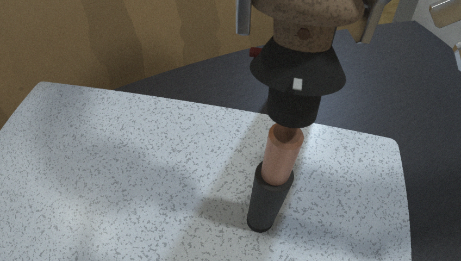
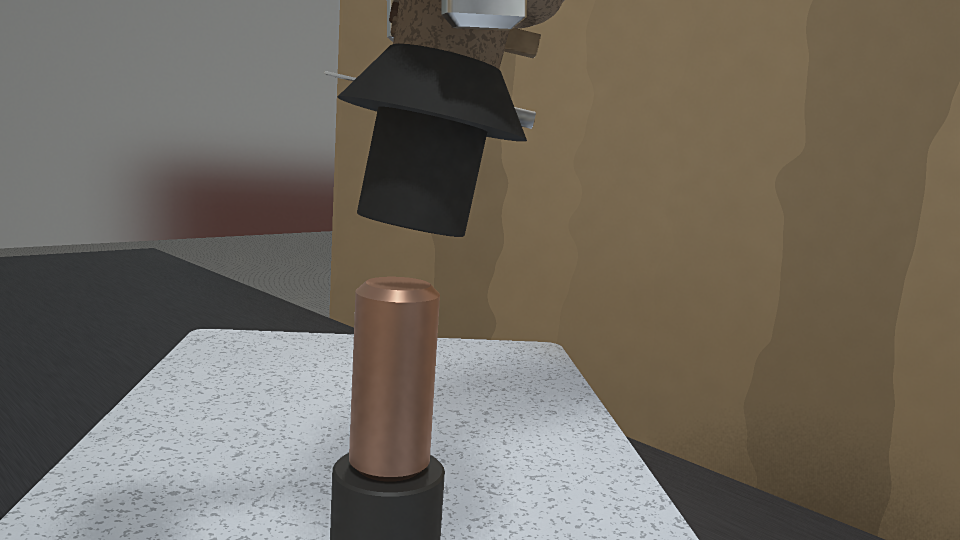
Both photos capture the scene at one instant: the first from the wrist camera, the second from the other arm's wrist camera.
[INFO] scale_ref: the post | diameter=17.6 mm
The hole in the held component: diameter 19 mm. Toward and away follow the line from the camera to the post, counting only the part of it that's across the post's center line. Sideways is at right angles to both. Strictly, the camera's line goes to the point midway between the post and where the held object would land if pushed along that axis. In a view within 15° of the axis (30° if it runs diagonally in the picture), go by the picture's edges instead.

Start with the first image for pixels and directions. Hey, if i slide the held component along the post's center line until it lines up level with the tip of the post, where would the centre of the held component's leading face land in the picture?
(287, 129)
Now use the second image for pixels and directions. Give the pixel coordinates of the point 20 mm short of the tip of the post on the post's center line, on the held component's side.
(403, 187)
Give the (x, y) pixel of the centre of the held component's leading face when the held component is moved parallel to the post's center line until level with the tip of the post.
(407, 283)
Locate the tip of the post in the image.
(398, 283)
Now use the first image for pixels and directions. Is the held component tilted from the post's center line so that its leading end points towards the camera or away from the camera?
towards
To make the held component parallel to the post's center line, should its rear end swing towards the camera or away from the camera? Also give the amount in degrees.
8° towards
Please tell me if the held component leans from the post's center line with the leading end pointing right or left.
right
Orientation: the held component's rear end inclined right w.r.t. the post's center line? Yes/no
no
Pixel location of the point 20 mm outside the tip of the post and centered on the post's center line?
(295, 103)
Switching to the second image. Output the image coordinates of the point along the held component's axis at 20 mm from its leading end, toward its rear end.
(431, 128)
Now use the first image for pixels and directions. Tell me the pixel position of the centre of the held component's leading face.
(291, 112)
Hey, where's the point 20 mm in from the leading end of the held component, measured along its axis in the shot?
(297, 72)
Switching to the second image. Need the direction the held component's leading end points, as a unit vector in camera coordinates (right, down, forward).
[-0.22, 0.97, 0.11]
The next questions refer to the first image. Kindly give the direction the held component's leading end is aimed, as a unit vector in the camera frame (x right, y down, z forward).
[0.02, 0.74, 0.67]
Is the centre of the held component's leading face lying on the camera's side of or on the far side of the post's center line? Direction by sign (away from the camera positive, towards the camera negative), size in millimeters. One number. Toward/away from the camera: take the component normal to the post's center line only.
1.9
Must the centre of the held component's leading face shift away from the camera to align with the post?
no
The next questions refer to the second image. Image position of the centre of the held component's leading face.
(410, 225)
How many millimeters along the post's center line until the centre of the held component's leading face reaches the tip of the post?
12.3 mm
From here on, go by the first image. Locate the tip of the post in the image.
(287, 132)
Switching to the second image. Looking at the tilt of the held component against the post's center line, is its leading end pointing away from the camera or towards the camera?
towards
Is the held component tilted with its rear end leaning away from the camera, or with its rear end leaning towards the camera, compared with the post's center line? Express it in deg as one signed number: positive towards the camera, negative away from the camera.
-3
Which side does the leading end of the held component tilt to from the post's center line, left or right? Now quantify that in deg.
9° left
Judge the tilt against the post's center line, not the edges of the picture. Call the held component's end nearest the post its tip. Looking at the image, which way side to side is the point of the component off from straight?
Left
